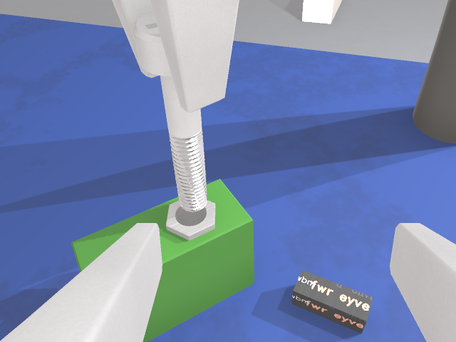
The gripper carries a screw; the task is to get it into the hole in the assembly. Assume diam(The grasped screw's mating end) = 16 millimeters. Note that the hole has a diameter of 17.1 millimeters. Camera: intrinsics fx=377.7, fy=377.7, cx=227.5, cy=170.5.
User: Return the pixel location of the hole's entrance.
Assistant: (190, 213)
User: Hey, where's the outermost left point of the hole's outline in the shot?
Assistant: (175, 216)
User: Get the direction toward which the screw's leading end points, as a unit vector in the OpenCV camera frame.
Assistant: [0.01, 0.73, 0.69]
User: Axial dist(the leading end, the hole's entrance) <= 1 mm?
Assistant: Yes
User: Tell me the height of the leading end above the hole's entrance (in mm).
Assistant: 0.5
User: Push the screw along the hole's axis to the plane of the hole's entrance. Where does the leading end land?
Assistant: (193, 202)
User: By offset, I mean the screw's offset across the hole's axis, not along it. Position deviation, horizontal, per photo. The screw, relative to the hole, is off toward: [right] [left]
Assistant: Right
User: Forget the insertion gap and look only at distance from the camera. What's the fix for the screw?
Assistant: Move it toward the camera.
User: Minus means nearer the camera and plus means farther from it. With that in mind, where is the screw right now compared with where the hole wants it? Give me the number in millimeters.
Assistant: +7.8 mm
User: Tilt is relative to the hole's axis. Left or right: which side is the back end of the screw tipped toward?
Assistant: Right
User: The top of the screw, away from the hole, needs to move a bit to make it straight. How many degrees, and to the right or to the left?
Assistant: 2° to the left
